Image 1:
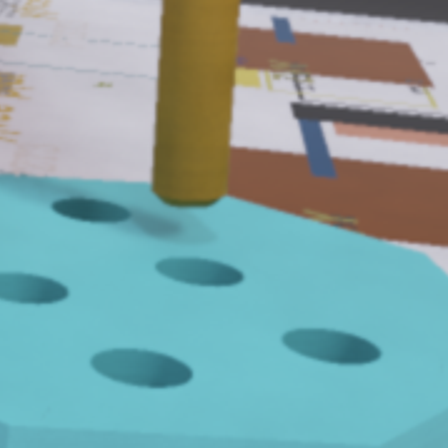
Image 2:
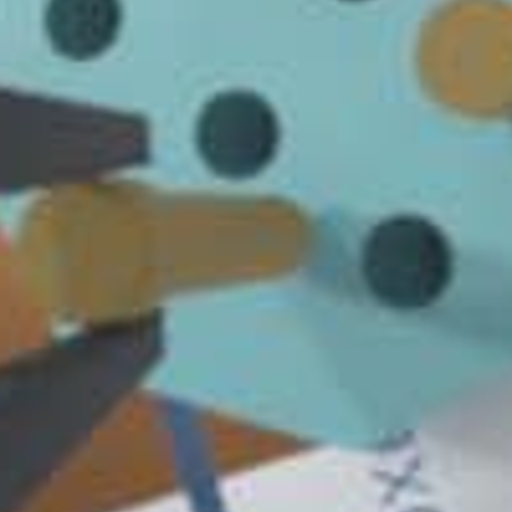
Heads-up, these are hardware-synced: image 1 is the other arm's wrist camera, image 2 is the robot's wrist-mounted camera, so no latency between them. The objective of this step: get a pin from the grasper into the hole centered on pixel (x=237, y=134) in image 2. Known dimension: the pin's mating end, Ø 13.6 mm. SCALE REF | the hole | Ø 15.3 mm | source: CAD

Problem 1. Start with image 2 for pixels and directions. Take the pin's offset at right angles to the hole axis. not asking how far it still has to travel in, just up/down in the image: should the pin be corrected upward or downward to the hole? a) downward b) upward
b

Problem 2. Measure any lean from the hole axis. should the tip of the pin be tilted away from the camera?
no

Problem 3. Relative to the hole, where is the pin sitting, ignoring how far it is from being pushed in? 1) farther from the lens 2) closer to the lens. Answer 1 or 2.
2

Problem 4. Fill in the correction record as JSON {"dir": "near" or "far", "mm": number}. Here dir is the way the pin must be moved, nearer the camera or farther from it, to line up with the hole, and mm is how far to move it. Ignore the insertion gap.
{"dir": "far", "mm": 9.6}
